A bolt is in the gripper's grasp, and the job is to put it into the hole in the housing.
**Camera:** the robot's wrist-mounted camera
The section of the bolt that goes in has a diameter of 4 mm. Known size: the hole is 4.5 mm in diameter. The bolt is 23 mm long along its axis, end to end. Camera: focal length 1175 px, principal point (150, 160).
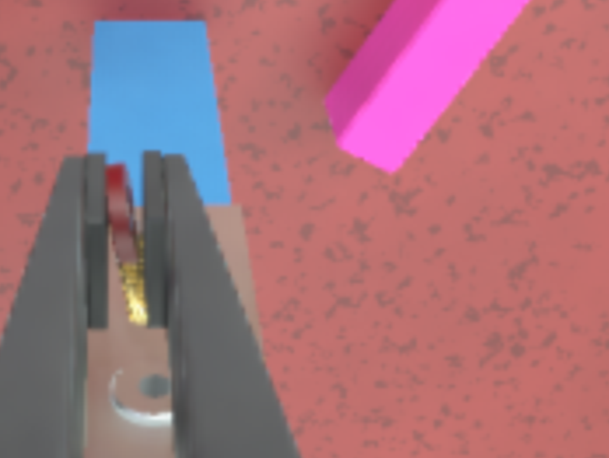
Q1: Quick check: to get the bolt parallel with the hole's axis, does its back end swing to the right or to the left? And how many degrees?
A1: 9° right

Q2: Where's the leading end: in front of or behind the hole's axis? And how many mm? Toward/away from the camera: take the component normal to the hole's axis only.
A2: 1.5 mm behind

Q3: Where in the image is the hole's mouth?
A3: (155, 386)

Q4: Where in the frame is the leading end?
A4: (144, 314)

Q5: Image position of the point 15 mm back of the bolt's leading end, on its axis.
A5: (124, 223)

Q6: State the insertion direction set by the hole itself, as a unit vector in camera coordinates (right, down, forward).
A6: [0.00, 0.86, 0.51]

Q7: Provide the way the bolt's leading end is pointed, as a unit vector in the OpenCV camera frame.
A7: [0.16, 0.81, 0.56]

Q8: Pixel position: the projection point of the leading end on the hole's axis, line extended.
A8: (154, 321)
